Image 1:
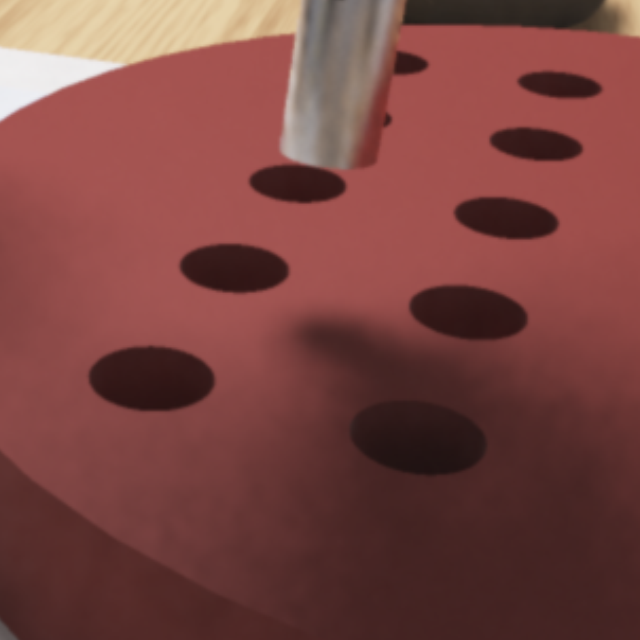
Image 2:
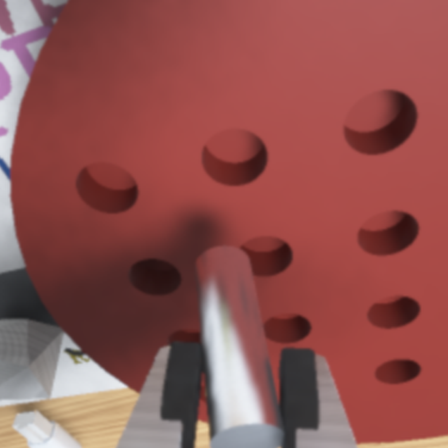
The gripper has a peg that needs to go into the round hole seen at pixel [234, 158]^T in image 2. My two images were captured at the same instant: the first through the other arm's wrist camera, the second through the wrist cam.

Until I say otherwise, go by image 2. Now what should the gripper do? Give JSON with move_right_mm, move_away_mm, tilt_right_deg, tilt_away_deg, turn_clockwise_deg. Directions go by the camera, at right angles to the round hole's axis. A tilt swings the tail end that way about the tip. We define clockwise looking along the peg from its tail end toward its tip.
{"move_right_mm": 2.2, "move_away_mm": -13.7, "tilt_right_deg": -7, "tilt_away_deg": 0, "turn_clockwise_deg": 0}
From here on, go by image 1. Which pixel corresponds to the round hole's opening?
[234, 267]
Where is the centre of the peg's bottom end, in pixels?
[328, 154]
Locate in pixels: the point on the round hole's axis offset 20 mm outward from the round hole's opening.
[243, 126]
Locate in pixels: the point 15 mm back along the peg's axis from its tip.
[348, 28]
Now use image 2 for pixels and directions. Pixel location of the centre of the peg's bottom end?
[222, 266]
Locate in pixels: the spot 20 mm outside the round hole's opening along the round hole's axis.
[234, 214]
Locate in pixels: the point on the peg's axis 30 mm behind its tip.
[240, 391]
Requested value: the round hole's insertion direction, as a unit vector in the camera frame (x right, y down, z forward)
[0.04, -0.69, 0.72]
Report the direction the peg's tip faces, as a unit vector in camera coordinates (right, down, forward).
[-0.08, -0.69, 0.72]
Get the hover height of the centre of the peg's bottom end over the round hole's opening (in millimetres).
20.5 mm
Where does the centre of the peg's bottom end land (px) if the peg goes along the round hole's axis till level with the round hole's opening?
[224, 207]
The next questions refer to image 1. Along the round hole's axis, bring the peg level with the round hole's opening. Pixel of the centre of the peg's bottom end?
[312, 303]
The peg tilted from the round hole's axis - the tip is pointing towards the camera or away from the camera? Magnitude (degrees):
towards, 6°
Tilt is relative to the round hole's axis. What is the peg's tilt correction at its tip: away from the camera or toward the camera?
The tip needs 6° away from the camera.
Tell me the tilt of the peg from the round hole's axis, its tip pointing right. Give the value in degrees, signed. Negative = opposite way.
-3
